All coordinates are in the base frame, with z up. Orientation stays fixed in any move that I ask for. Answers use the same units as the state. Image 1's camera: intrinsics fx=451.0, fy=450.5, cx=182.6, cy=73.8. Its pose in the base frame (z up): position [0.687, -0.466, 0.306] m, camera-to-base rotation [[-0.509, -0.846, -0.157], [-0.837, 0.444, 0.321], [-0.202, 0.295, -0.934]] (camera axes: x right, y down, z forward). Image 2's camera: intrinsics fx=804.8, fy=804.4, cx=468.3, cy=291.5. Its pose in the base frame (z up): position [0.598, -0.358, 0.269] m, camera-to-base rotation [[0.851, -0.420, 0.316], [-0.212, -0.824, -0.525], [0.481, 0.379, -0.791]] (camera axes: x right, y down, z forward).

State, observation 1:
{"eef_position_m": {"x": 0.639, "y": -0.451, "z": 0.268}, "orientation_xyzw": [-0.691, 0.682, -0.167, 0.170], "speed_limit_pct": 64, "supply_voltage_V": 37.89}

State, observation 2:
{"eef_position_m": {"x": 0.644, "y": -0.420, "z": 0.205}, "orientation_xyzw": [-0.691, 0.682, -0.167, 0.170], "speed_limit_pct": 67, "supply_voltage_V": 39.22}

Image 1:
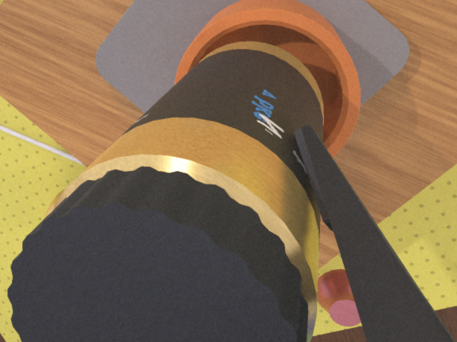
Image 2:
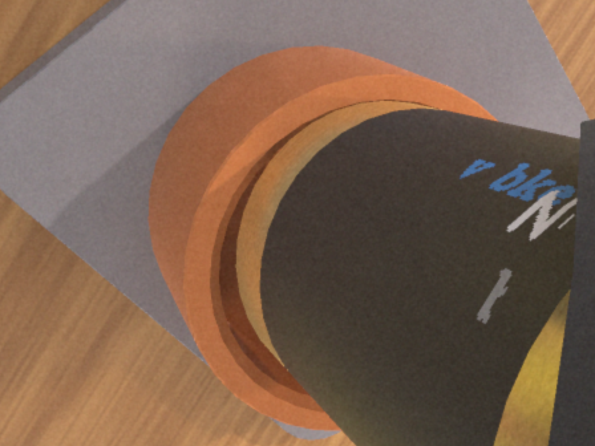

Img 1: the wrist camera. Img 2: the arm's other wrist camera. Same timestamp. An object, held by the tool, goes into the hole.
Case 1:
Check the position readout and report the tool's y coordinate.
-0.420
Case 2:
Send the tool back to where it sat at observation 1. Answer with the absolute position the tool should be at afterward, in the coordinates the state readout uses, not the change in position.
{"x": 0.639, "y": -0.451, "z": 0.268}
